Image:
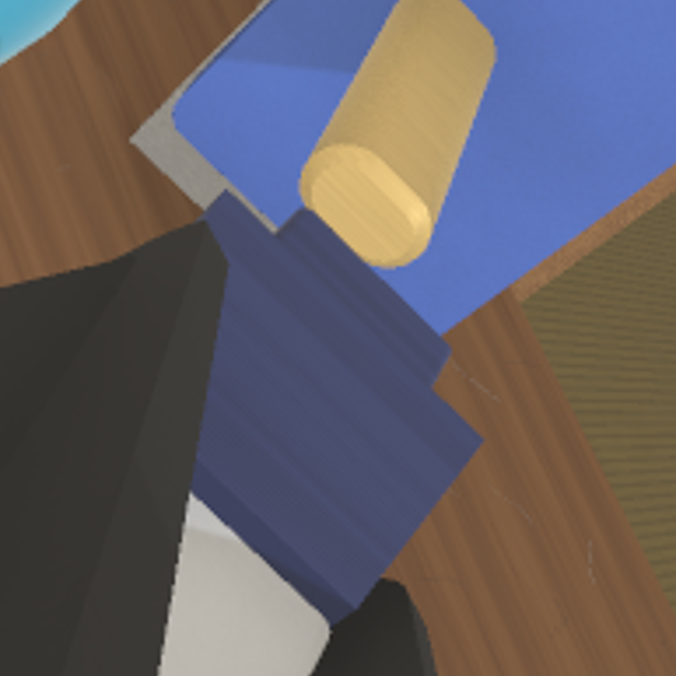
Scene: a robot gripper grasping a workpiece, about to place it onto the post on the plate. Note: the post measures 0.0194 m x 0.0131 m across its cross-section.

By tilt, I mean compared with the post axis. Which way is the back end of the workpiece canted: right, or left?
It's canted left.

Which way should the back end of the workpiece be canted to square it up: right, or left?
It should be canted right.

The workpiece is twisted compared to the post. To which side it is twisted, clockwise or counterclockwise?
Counterclockwise

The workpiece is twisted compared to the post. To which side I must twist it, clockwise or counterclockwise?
Clockwise

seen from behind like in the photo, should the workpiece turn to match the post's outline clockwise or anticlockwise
clockwise

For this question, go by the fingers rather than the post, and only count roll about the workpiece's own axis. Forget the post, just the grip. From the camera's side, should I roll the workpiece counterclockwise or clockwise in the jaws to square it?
clockwise

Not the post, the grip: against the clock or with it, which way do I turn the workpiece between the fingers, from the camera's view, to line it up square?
with

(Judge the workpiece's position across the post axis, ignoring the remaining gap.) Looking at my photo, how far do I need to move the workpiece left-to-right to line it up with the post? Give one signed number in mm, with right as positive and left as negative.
-2.1 mm

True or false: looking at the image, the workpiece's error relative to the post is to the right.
True
